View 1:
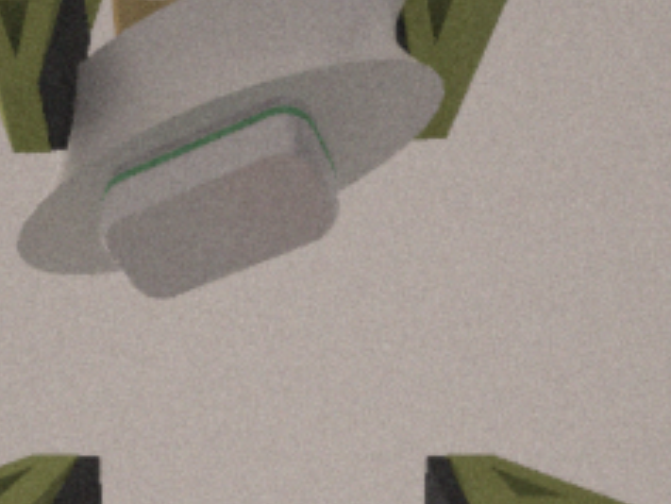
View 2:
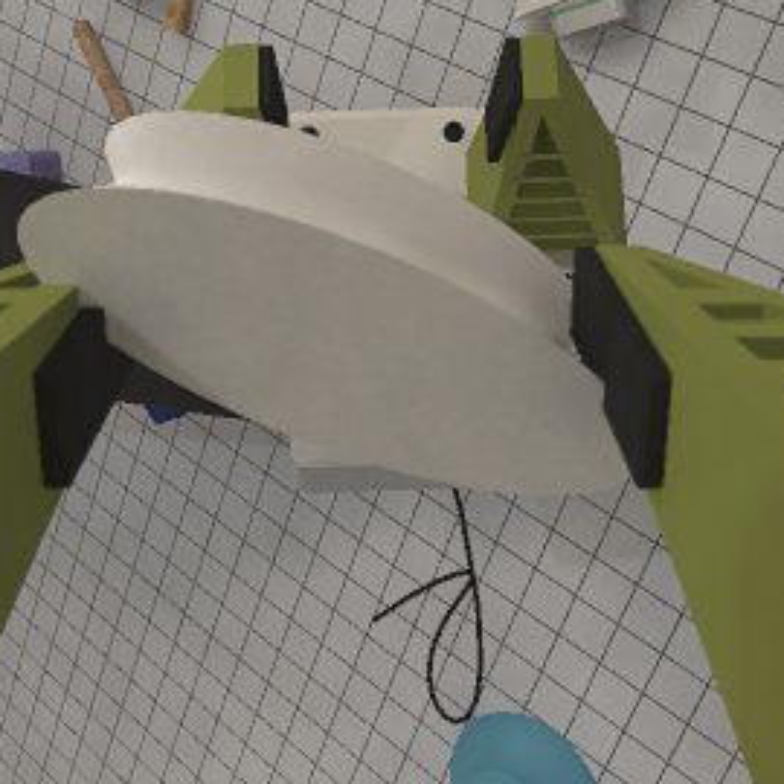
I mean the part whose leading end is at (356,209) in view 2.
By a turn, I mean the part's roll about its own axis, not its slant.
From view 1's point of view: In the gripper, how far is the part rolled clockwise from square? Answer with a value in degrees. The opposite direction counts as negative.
-23
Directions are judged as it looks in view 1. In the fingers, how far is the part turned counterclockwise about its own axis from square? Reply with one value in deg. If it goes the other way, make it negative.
23
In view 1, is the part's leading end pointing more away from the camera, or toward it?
Toward
